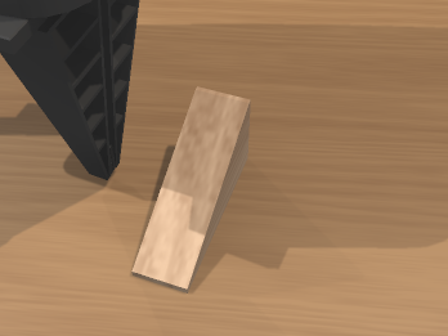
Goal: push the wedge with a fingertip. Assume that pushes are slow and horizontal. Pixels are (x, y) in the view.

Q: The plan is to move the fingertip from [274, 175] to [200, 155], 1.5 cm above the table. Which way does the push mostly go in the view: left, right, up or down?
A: left

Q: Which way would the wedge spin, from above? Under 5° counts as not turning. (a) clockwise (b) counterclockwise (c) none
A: b
